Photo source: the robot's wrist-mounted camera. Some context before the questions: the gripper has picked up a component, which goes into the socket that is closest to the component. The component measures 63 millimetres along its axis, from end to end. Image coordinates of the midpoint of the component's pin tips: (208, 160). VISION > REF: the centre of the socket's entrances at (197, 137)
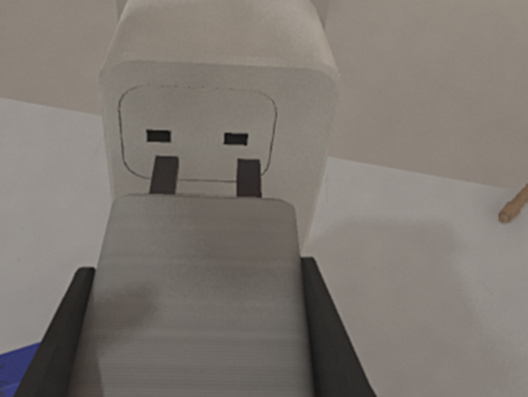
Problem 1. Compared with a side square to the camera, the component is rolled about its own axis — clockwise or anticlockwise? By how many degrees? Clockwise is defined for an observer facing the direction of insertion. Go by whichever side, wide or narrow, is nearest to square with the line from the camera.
anticlockwise, 1.8°
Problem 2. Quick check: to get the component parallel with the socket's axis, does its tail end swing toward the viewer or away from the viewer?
toward
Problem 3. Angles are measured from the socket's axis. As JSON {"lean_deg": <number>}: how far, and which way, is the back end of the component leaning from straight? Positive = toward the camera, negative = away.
{"lean_deg": -5.6}
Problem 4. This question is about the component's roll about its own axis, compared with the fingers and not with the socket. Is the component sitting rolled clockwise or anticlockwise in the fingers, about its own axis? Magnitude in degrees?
clockwise, 1.9°
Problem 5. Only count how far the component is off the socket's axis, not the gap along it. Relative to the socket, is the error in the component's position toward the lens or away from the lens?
Away from the lens
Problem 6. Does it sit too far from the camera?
Yes.
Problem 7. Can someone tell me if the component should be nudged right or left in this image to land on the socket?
It should be nudged left.
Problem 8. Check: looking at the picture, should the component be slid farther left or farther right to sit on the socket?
Farther left
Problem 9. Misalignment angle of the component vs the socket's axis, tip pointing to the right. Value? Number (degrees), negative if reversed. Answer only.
1.1
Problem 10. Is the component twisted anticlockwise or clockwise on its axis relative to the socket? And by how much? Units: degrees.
anticlockwise, 1.2°
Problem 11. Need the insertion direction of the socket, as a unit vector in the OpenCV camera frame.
[-0.03, -0.58, 0.81]
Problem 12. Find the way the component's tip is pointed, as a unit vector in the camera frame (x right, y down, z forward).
[0.00, -0.66, 0.75]
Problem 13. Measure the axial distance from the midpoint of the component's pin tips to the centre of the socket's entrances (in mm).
8.7 mm
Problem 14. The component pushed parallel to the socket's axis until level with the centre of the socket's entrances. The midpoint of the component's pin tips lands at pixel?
(208, 140)
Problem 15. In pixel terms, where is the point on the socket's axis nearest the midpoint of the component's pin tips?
(196, 158)
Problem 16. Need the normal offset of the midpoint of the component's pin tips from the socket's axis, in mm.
3.3 mm
